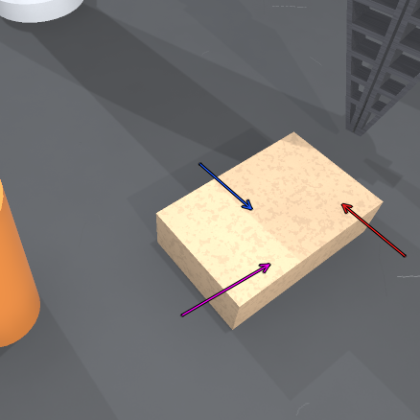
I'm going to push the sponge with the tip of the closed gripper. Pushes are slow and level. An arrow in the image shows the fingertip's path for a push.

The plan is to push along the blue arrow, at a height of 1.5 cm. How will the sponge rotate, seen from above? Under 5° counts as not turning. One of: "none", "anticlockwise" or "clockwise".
none
